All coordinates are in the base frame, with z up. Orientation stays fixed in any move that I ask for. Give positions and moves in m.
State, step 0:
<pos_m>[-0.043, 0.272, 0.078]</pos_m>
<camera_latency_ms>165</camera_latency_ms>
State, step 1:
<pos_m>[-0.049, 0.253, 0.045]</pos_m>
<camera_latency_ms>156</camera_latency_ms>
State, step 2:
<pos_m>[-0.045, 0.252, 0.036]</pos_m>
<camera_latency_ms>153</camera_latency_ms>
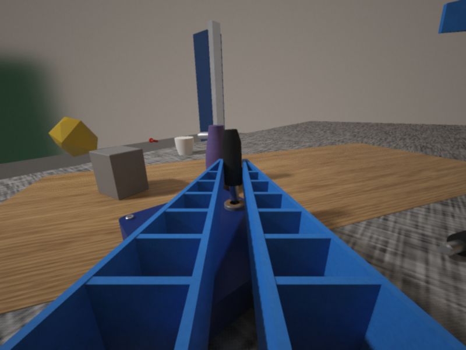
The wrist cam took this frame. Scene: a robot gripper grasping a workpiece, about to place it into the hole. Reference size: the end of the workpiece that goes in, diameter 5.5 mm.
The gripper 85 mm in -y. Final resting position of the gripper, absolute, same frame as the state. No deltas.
[-0.045, 0.167, 0.036]
